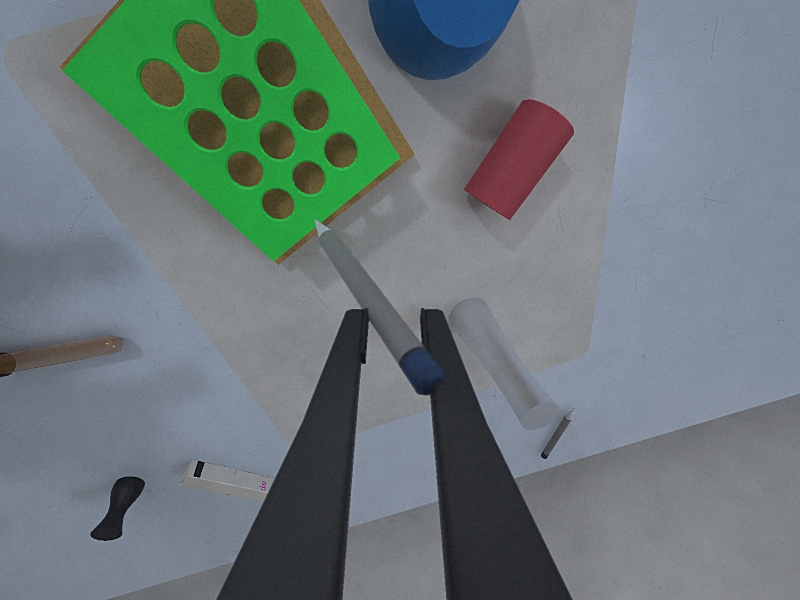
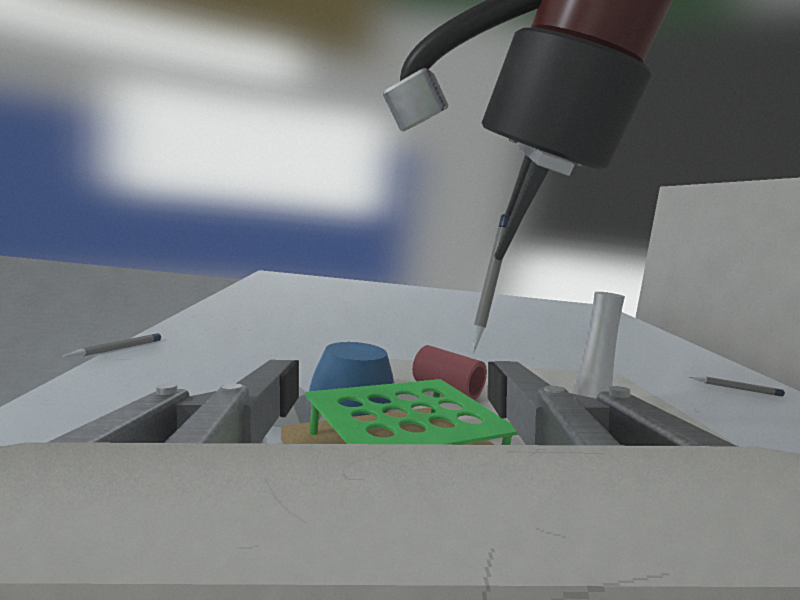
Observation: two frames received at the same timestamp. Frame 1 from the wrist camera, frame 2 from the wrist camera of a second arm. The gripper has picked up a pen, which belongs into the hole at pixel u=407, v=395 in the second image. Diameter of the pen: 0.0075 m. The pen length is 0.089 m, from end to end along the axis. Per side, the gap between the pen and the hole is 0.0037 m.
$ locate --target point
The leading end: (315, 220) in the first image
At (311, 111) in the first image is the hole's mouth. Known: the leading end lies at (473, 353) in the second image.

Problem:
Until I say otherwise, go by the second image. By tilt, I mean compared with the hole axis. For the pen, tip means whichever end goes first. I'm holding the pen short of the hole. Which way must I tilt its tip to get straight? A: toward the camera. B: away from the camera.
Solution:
B
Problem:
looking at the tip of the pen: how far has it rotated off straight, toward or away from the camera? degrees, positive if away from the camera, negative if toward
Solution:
-15°
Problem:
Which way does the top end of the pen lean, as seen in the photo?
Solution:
Right
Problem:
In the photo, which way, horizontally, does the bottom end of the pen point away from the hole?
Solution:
Left
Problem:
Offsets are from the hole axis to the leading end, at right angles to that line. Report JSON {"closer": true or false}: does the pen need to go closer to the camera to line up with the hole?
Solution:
{"closer": false}
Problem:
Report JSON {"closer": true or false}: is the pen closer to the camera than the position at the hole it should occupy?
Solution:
{"closer": true}
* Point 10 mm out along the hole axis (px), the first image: (310, 112)
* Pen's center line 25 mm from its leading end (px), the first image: (336, 249)
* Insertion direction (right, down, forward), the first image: [-0.20, -0.52, 0.83]
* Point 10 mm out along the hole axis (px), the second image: (409, 380)
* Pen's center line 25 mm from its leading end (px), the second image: (482, 313)
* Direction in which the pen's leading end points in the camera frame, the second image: [-0.25, 0.96, -0.09]
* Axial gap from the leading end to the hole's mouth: 33.6 mm
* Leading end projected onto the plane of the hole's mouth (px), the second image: (466, 405)
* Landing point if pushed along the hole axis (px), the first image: (315, 198)
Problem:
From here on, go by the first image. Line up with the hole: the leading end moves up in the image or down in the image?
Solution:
Up
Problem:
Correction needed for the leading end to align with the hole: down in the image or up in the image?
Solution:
Up
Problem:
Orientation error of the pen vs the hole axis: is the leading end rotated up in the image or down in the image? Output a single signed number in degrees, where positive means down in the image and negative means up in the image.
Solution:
-7
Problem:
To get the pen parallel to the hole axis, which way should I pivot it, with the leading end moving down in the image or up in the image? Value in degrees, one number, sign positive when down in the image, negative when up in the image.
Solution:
7
